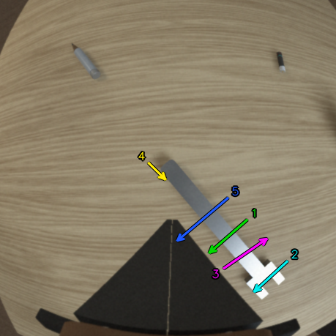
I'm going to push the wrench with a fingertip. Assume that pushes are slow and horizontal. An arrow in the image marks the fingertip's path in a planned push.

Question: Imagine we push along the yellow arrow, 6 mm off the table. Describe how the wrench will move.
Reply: It slides along with almost no turn.
